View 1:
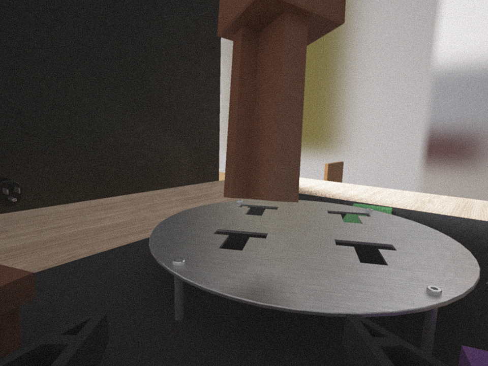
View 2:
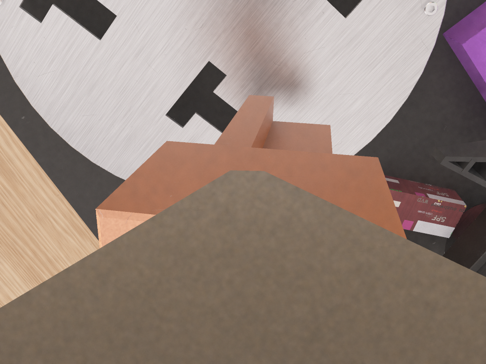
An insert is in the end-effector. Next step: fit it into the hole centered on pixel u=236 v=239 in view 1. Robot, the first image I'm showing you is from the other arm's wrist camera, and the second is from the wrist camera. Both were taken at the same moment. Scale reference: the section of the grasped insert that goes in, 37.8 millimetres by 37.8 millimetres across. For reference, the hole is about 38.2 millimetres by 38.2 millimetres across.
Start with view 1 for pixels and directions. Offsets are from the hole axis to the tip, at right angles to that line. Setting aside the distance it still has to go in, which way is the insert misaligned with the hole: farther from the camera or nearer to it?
Nearer
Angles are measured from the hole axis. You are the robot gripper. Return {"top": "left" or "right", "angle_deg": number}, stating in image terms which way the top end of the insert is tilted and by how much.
{"top": "right", "angle_deg": 2}
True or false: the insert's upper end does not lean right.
false
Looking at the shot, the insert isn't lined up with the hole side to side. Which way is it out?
Right
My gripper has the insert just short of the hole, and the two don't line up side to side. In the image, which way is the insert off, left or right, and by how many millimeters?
Right, 18 mm
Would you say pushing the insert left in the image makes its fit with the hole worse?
No
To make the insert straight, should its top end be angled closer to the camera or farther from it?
It should be angled closer to the camera.
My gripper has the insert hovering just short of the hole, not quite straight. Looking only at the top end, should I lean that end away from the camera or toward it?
Toward the camera.
